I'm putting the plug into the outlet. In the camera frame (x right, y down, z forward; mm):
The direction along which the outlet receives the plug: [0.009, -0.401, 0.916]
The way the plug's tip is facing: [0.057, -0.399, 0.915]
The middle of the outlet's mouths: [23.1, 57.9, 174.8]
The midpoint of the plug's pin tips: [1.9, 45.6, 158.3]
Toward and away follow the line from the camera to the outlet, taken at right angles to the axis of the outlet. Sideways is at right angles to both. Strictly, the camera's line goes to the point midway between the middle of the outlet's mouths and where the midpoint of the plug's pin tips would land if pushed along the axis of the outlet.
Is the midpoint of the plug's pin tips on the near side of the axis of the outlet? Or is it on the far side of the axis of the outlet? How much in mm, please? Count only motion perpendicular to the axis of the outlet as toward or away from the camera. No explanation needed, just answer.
near side, 19.9 mm

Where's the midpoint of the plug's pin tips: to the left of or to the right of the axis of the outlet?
left

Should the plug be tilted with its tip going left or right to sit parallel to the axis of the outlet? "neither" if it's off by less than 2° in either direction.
left
